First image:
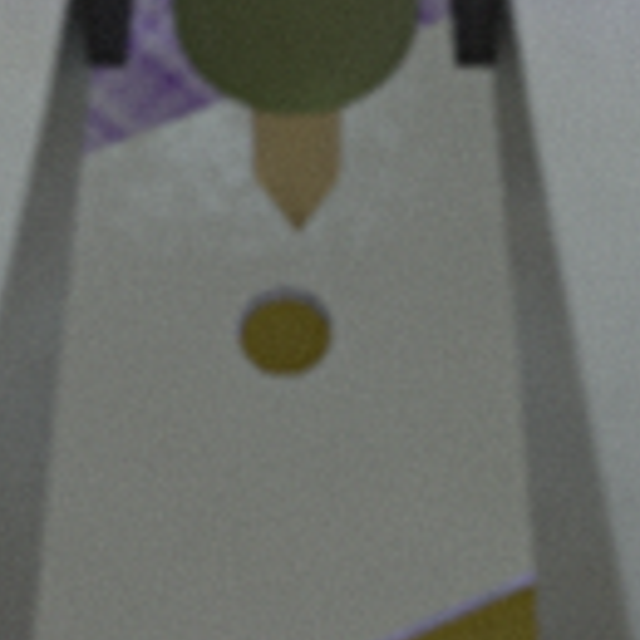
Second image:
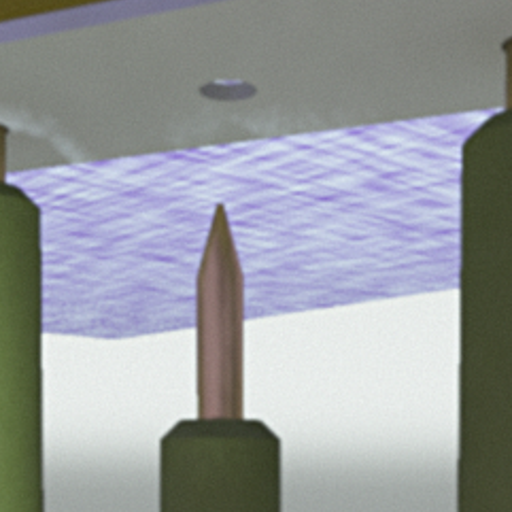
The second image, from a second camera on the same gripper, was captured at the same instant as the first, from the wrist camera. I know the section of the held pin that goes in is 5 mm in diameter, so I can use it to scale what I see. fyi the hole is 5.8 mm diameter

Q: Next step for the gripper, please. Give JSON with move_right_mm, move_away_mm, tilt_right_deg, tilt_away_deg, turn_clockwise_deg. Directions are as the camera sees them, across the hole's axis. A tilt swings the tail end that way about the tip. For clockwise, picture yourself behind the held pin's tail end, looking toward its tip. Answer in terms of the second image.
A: {"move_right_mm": 0.8, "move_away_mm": -1.5, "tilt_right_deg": 0, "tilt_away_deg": 0, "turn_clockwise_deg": 0}
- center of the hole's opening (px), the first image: (285, 331)
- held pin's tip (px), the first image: (297, 225)
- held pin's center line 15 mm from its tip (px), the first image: (296, 93)
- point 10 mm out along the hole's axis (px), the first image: (283, 255)
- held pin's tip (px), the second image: (220, 203)
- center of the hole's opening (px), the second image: (228, 90)
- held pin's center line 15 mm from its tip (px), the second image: (220, 353)
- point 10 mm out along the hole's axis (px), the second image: (228, 193)
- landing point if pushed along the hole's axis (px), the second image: (220, 96)
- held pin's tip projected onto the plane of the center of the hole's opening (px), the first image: (298, 307)
